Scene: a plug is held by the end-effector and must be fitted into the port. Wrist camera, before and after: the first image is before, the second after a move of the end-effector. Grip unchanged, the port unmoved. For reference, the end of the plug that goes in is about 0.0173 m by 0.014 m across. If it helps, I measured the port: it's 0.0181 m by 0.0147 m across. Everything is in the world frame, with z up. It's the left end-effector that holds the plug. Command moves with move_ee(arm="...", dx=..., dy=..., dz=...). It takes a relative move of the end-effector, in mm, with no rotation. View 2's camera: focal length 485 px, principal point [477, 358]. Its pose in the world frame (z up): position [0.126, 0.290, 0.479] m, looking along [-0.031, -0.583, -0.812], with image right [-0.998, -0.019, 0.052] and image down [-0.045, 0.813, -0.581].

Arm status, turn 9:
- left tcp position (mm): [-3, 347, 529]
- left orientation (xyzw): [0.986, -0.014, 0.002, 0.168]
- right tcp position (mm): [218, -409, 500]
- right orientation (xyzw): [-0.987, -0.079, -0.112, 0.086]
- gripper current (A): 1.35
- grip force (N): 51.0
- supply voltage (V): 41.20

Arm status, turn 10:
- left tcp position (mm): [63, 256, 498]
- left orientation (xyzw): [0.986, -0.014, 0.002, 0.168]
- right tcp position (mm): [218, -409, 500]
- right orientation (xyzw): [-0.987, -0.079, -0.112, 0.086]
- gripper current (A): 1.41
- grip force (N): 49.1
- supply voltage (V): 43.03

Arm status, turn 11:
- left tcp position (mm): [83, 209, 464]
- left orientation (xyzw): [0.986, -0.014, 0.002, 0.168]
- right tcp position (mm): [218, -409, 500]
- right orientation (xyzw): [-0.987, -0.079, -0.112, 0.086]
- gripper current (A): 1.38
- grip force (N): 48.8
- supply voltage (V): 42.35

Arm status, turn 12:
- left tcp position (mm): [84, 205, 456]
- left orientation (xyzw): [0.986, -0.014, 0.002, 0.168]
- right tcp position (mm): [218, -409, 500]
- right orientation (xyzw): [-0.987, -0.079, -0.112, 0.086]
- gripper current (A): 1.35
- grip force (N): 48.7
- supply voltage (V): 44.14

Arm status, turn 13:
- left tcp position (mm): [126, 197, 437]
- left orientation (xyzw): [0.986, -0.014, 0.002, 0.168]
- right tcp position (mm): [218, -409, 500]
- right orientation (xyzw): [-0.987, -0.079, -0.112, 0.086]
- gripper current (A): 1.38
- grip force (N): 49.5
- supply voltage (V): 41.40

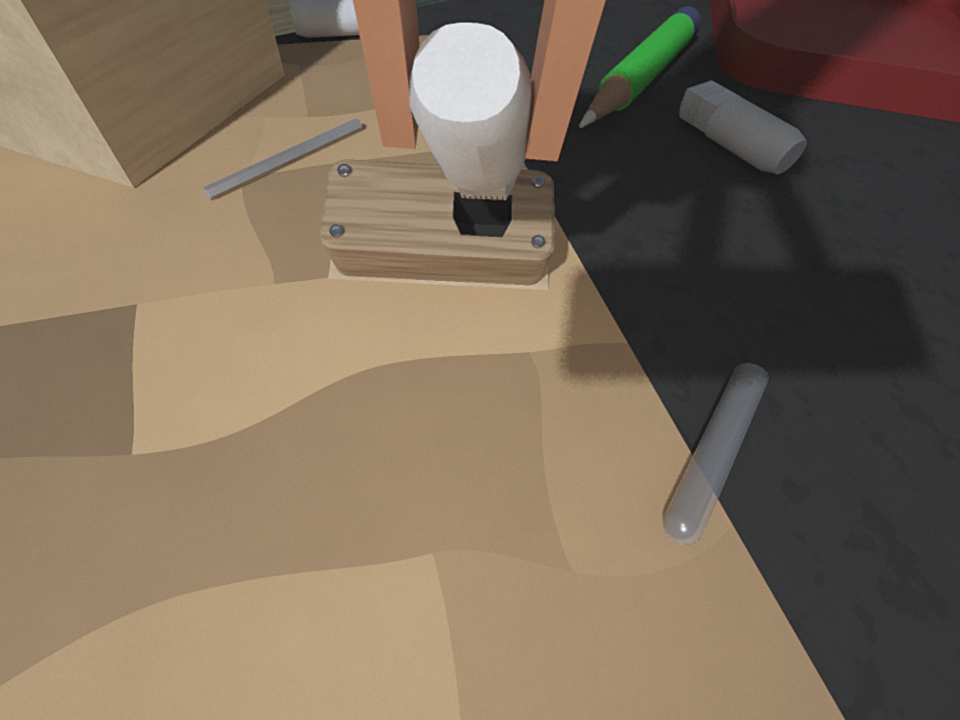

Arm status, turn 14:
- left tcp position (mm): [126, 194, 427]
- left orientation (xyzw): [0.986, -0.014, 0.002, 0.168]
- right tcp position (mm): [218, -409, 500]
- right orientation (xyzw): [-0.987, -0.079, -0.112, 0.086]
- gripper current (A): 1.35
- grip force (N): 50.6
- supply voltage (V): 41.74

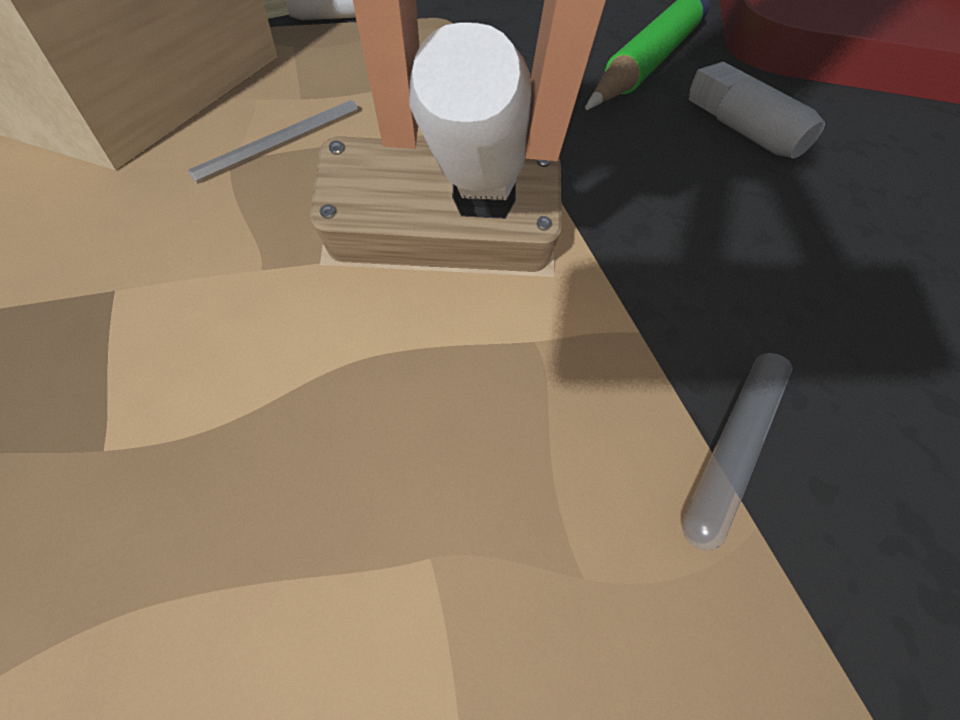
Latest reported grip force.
50.6 N
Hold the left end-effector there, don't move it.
move_ee(arm="left", dx=0, dy=0, dz=0)
